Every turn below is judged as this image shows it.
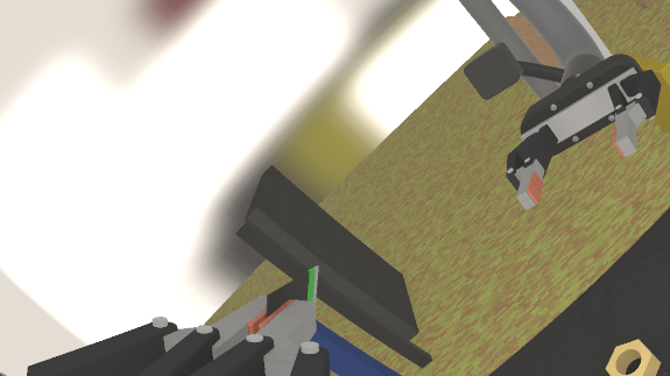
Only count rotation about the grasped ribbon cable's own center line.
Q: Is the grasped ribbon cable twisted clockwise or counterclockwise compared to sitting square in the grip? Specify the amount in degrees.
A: Clockwise, 6°

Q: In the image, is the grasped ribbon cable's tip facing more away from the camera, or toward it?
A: Away
